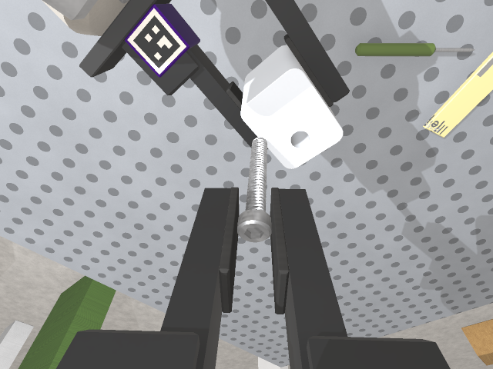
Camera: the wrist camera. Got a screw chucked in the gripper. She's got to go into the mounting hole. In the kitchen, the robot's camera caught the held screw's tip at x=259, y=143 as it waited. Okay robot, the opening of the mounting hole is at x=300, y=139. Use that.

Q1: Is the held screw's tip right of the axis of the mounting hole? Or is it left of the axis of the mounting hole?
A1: left

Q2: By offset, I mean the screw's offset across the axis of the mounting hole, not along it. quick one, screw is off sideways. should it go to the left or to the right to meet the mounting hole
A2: to the right

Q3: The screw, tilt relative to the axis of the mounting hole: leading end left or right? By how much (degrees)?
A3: 3° right

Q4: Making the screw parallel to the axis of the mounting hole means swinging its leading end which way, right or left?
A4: left

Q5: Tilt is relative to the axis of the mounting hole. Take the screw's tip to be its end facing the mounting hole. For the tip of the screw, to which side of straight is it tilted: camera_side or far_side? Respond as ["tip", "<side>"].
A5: ["tip", "camera_side"]

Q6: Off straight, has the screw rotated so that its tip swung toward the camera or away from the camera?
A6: Toward the camera
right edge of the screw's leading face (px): x=267, y=142
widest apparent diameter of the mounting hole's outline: 19 px
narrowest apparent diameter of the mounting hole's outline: 16 px
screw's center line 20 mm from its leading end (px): x=257, y=177
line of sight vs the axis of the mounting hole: 29°
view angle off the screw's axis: 34°
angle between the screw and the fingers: 12°
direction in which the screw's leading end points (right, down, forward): [0.07, -0.67, 0.74]
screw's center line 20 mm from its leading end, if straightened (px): x=260, y=172
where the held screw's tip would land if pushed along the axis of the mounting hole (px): x=259, y=142
